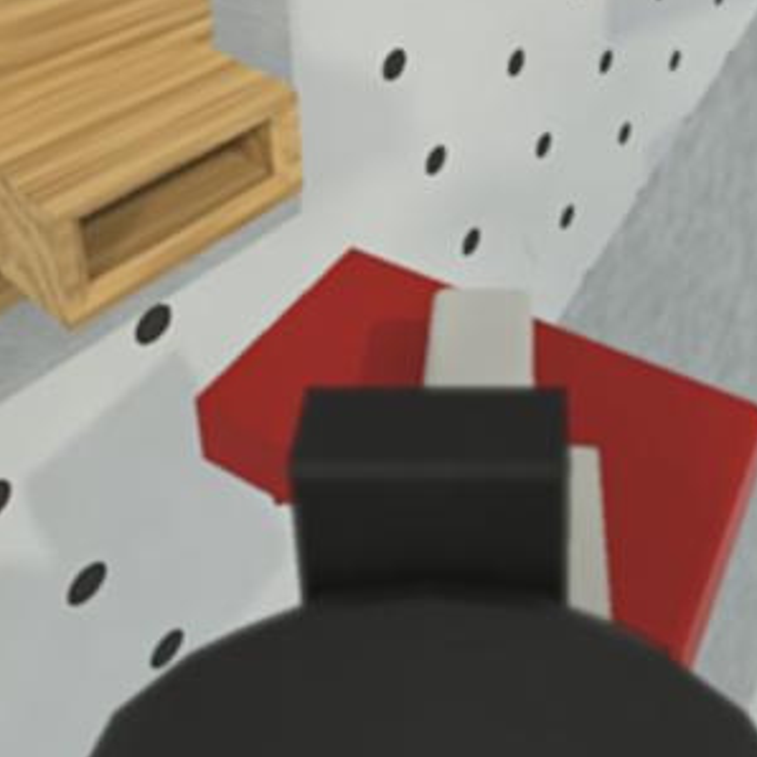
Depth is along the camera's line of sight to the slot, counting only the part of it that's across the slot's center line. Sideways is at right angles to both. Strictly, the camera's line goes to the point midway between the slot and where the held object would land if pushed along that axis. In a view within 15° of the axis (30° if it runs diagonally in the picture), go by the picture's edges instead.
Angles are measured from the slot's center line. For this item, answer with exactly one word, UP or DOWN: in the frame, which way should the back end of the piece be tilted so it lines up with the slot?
DOWN

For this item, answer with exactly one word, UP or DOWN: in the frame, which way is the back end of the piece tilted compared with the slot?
UP

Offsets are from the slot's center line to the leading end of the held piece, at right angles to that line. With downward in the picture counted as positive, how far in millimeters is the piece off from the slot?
+9 mm

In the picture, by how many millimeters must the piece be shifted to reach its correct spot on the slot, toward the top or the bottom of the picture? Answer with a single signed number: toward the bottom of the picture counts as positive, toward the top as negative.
-9 mm

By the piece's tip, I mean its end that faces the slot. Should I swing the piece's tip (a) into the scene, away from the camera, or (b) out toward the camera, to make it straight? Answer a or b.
a

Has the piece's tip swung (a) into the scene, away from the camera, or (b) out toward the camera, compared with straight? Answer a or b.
b
